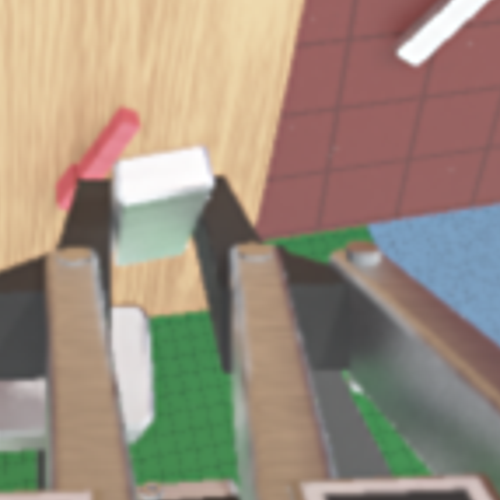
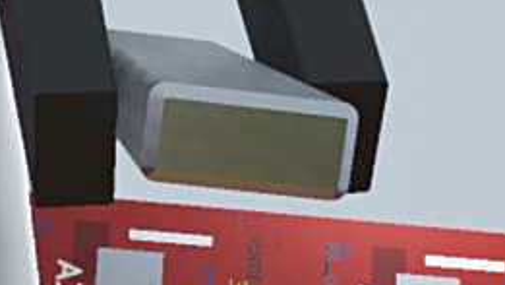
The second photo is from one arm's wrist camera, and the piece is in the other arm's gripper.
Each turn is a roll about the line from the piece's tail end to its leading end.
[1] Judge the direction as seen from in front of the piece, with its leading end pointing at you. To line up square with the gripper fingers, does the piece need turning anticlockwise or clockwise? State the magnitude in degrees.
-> anticlockwise, 9°
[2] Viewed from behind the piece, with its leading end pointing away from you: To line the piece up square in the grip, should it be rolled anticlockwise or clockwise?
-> clockwise
